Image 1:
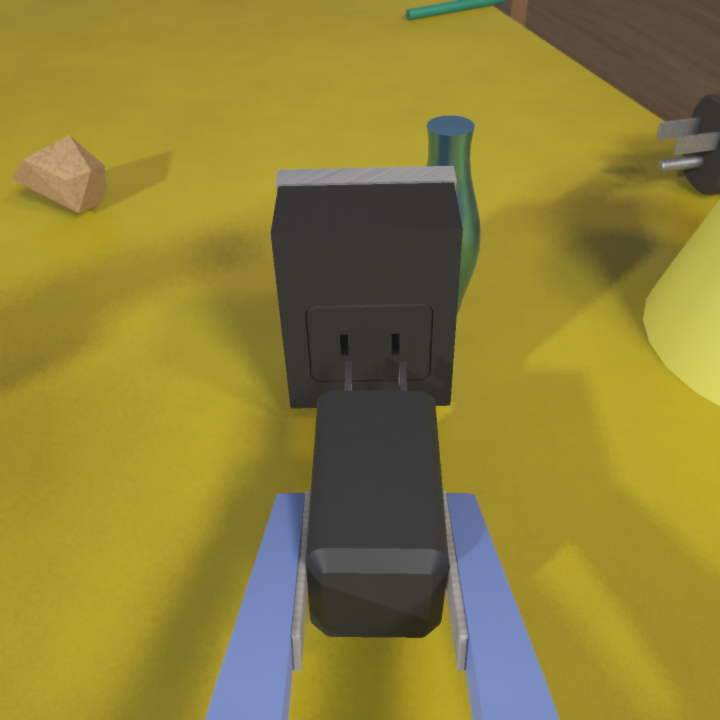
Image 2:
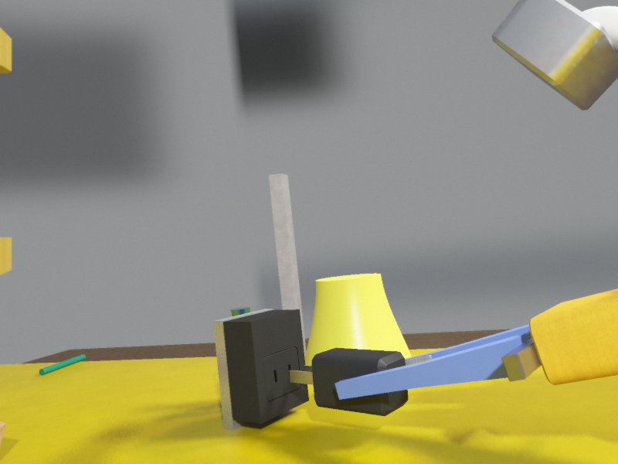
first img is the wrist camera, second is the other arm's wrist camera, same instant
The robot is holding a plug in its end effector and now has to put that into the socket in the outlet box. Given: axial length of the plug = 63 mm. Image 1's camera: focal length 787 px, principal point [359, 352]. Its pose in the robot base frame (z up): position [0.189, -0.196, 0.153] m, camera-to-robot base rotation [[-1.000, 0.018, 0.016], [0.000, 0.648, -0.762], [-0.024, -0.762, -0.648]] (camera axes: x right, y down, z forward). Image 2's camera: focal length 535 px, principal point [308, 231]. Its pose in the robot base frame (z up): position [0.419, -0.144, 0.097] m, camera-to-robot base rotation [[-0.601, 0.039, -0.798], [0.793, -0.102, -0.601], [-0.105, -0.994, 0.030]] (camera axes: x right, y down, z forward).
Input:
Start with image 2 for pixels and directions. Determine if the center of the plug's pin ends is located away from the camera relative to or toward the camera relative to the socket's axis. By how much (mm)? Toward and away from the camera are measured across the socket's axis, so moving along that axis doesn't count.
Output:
Away, 1.2 mm

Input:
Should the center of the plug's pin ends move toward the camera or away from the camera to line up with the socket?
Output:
Toward

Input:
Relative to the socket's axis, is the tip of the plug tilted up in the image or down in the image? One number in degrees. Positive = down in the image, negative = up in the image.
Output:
-1

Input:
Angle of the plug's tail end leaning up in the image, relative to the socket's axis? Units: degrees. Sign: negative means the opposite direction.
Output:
-1

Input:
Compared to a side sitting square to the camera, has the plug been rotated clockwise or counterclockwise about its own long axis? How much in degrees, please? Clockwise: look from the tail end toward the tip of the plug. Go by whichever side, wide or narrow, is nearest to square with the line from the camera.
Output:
Counterclockwise, 16°

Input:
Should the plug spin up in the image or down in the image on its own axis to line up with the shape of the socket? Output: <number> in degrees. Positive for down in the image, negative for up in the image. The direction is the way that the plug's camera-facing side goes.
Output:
+1

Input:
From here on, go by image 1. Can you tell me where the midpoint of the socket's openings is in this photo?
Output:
[369, 344]

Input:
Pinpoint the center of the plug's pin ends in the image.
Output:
[375, 370]

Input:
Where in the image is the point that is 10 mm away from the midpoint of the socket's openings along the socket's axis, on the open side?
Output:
[370, 371]

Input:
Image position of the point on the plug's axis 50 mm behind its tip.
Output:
[376, 547]

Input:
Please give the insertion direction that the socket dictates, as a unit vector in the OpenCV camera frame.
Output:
[0.00, -0.65, 0.76]

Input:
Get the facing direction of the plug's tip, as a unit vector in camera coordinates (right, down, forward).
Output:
[0.01, -0.66, 0.75]

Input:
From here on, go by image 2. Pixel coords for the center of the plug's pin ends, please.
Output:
[297, 373]

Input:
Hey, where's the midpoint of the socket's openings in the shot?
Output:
[282, 373]

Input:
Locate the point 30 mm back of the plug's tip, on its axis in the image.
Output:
[341, 377]

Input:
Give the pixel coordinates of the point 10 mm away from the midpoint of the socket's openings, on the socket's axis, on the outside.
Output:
[296, 374]

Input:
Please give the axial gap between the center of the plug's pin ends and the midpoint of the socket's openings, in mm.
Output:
9.6 mm

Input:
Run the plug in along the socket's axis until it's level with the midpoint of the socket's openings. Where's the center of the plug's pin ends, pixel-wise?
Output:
[284, 372]

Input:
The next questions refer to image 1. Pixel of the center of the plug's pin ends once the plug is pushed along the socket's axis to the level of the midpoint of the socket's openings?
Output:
[374, 344]

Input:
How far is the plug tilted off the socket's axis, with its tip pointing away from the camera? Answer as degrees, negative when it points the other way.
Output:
-1

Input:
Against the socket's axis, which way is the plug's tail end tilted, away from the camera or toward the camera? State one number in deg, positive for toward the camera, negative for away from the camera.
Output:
-1
